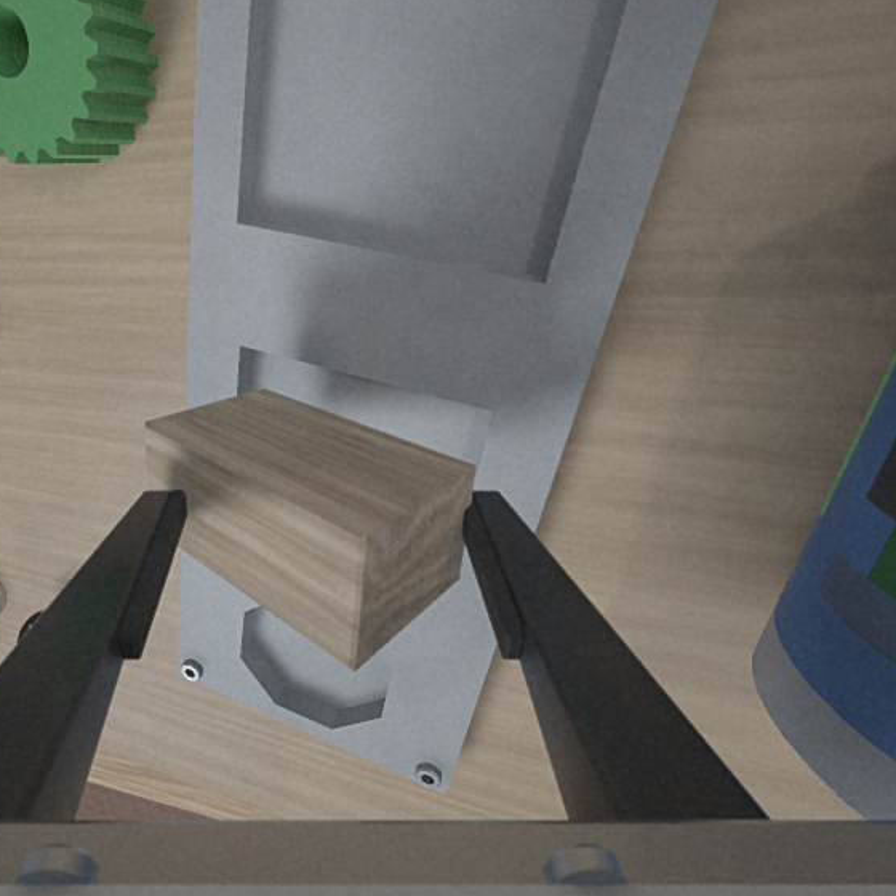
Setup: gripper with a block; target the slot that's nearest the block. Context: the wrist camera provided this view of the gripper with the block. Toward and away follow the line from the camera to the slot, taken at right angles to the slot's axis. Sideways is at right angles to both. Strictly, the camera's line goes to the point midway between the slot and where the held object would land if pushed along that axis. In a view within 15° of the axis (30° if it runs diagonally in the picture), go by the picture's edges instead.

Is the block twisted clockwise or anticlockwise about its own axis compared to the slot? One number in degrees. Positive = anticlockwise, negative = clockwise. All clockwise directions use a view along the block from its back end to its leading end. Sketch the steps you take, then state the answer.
Across its leading end, its midline runs from (349, 518) to (357, 423)
Matched to the slot, that would run from (345, 516) to (362, 425)
So it's rolled about 7° anticlockwise
Final answer: 7
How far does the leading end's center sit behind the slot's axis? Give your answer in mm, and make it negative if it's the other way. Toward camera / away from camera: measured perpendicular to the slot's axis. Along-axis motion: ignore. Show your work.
Leading end at (353, 472), slot at (349, 435)
Gap along the axis ≈ 16.5 mm
Pushed straight in, it lands at (377, 435)
Its miss has a component of 15.6 px toward the viewer
Scale that way ≈ 4.02 px/mm
Offset = 15.6 / 4.02 = 3.9 mm
Final answer: -3.9
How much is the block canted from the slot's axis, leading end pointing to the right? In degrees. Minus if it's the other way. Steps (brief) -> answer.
Leading end at (353, 472)
20 mm back along its center line: (276, 510)
If it were straight, that would be at (314, 532)
The difference has a component of 44.6 px to the left
At about 6.27 px/mm, that's 44.6 / 6.27 = 7.1 mm
Its back end leans asin(7.1 / 20) = 21° that way, so its leading end points to the right
Final answer: 21
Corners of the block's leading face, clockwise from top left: (268, 391), (474, 466), (458, 573), (266, 476)
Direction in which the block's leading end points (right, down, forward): [0.67, -0.20, 0.72]
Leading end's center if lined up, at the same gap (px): (322, 471)
